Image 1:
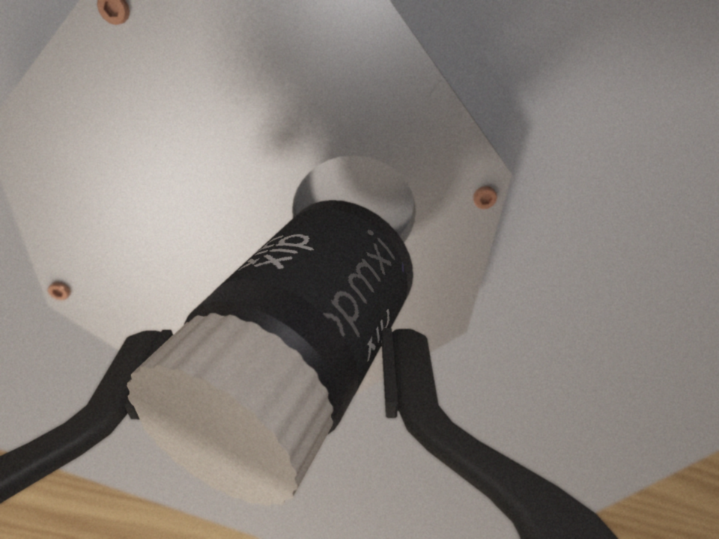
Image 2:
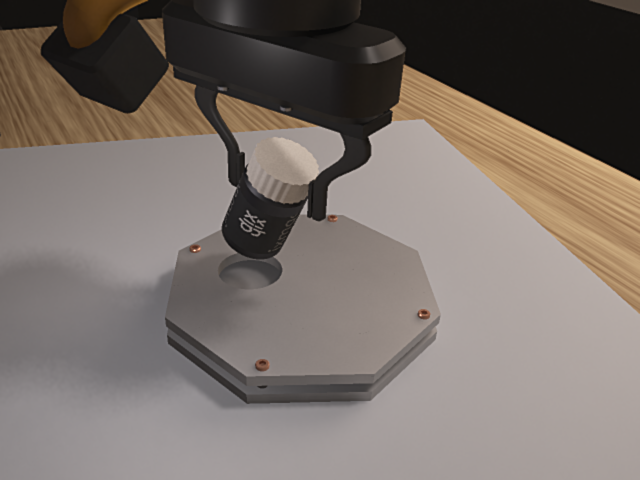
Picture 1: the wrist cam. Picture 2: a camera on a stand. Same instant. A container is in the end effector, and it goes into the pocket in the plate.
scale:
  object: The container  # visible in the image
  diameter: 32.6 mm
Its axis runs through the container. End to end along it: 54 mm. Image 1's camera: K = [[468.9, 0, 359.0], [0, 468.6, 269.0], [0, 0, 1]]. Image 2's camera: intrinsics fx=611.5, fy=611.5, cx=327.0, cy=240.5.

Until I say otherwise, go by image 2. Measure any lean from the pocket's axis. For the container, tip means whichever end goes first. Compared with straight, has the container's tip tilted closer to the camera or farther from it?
Farther from the camera.

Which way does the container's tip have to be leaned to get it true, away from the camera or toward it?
Toward

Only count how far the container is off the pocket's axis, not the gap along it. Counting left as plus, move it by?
0.9 mm

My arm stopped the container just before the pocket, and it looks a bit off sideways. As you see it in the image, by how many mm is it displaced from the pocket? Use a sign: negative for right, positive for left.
-0.9 mm

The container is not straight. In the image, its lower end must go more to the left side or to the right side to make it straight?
right

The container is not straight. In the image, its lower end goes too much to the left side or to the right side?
left
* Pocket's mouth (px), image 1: [353, 214]
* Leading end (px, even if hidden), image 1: [350, 258]
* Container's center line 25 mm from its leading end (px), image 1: [300, 323]
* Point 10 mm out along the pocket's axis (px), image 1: [353, 233]
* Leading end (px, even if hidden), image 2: [251, 236]
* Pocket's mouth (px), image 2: [250, 269]
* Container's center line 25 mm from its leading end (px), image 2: [267, 203]
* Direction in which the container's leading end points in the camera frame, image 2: [-0.38, 0.63, 0.67]
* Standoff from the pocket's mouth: 20.6 mm
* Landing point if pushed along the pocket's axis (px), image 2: [252, 269]
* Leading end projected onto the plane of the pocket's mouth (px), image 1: [352, 217]
